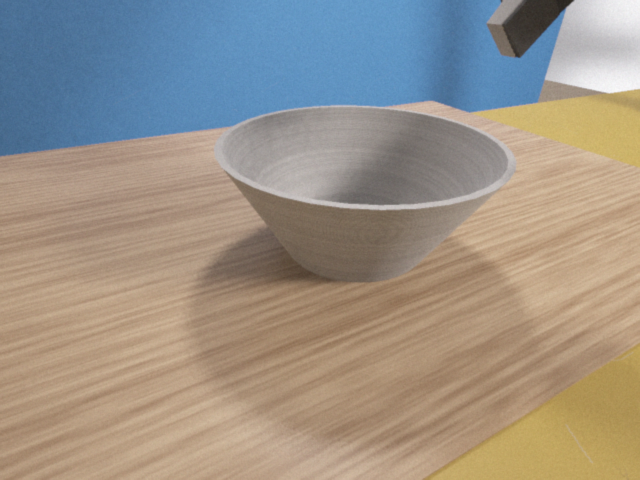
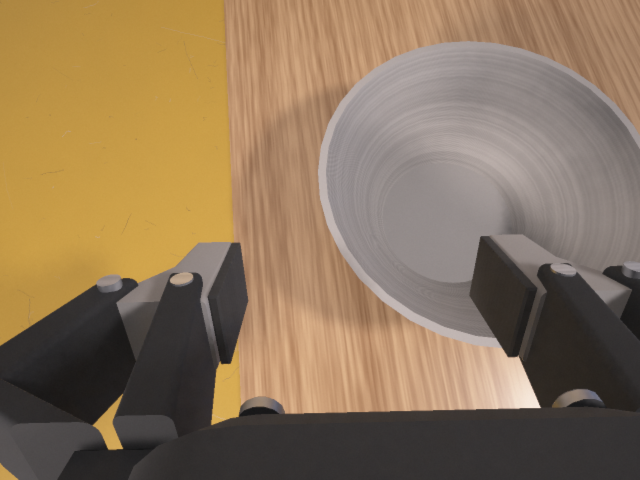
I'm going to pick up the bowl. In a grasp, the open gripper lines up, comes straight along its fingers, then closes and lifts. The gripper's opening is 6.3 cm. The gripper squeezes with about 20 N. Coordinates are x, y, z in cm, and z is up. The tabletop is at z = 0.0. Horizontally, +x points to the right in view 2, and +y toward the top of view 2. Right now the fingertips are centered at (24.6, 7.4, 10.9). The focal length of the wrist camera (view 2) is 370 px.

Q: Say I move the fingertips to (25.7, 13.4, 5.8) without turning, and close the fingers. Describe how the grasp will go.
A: It swings in the fingers, since they grip too far from its center of mass.

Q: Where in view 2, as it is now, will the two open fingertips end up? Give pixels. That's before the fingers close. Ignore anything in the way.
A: (299, 169) and (438, 166)

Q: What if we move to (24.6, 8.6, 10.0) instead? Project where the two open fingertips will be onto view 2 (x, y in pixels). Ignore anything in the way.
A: (253, 243) and (457, 238)

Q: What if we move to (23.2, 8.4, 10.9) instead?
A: (196, 240) and (418, 234)
